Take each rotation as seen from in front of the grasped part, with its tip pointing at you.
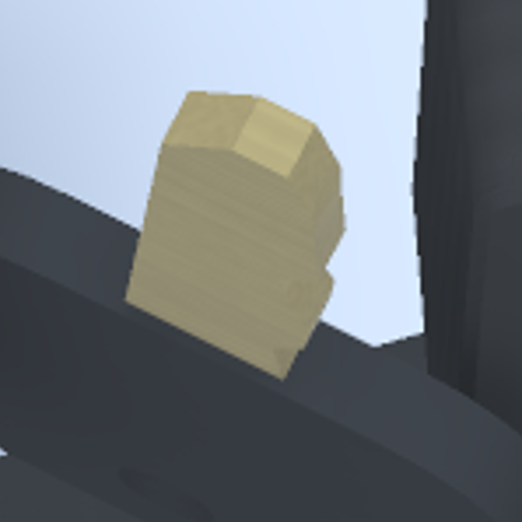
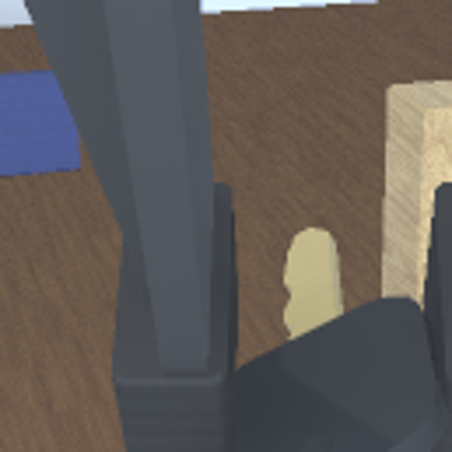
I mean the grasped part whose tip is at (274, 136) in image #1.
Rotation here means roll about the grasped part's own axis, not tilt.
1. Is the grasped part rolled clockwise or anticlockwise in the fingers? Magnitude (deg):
29 deg clockwise
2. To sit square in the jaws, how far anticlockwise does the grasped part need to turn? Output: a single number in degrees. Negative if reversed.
29
